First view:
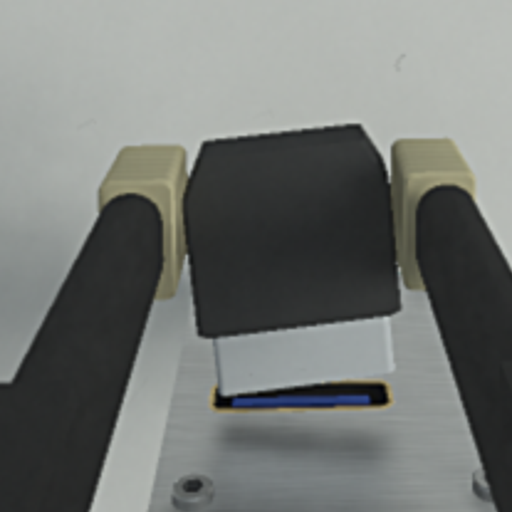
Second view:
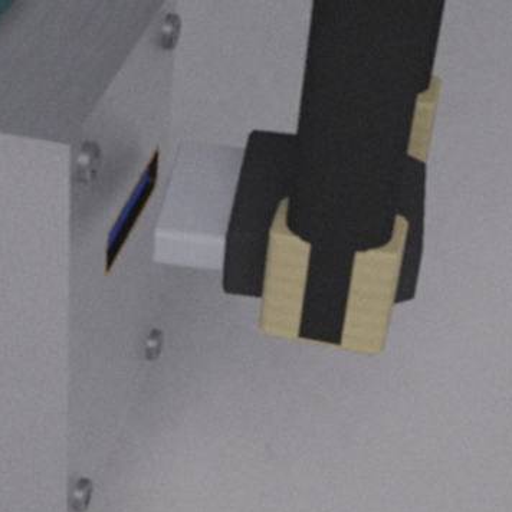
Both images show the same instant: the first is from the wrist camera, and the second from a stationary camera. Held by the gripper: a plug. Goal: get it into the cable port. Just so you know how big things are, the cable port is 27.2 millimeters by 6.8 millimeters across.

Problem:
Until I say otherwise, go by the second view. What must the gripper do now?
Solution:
Tilt the plug's tail end 3.7 degrees toward the bottom of the picture and 5.7 degrees to the near side, pivoting on its leading end. Shift the plug 2.2 mm toward the bottom of the picture and 2.2 mm to the far side. Then guide it straight in.
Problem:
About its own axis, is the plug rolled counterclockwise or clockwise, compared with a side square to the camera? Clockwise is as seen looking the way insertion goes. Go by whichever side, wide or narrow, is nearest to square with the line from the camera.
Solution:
counterclockwise
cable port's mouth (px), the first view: [301, 395]
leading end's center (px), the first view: [306, 374]
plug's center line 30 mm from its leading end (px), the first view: [286, 186]
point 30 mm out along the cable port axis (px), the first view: [305, 211]
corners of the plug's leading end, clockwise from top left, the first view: [221, 374], [390, 352], [395, 374], [218, 397]
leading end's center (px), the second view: [167, 200]
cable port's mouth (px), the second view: [133, 208]
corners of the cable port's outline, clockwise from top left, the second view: [158, 146], [156, 183], [105, 276], [106, 237]
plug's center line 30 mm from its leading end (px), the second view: [370, 223]
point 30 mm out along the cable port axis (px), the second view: [329, 245]
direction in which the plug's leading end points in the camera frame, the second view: [-0.98, -0.13, 0.17]
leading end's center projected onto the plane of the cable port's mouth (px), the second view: [132, 193]
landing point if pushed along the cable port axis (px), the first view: [306, 407]
